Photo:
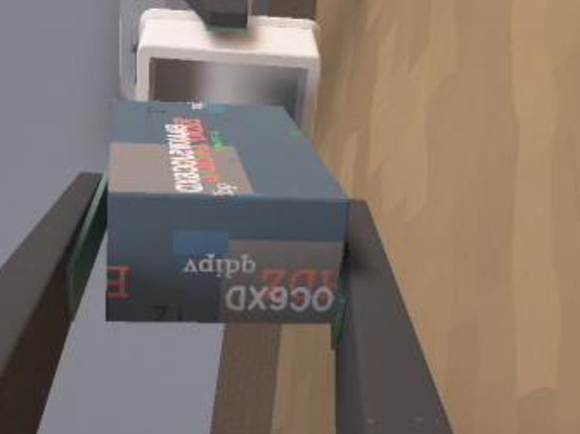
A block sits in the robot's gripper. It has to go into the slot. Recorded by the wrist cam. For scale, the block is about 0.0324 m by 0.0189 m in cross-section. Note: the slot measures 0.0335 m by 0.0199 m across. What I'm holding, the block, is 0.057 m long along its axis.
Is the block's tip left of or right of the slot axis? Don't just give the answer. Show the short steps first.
Tip at [195, 150], slot at [225, 107]
Gap along the axis ≈ 21.7 mm
Pushed straight in, it lands at [199, 110]
Its miss has a component of 25.6 px left
Scale that way ≈ 4.64 px/mm
Offset = 25.6 / 4.64 = 5.5 mm
Answer: left

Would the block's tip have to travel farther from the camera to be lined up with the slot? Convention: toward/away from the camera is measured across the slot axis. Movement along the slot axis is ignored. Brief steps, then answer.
Tip at [195, 150], slot at [225, 107]
Gap along the axis ≈ 21.7 mm
Pushed straight in, it lands at [199, 110]
Its miss has a component of 4.8 px farther from the camera
Scale that way ≈ 4.37 px/mm
Offset = 4.8 / 4.37 = 1.1 mm
Answer: no

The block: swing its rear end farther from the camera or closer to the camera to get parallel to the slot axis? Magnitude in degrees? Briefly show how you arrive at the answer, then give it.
If it were straight, the block would be seen about 24° from end-on
It's seen about 16° from end-on
Its rear end leans 24 - 16 = 8° closer to the camera, so its tip points farther from the camera
Answer: farther, 8°

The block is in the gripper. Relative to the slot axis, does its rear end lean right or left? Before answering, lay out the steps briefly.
Tip at [195, 150]
50 mm back along its center line: [221, 244]
If it were straight, that would be at [181, 287]
The difference has a component of 37.0 px right
At about 6.92 px/mm, that's 37.0 / 6.92 = 5.3 mm
Its rear end leans asin(5.3 / 50) = 6° that way, so its tip points left
Answer: right
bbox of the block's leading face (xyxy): [111, 99, 282, 198]
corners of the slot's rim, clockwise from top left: [149, 57], [308, 68], [298, 155], [146, 144]
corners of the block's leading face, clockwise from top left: [112, 99], [282, 105], [273, 198], [111, 194]
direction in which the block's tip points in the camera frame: [-0.09, -0.37, 0.93]
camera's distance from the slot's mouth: 19.5 cm
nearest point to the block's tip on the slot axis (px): [224, 147]
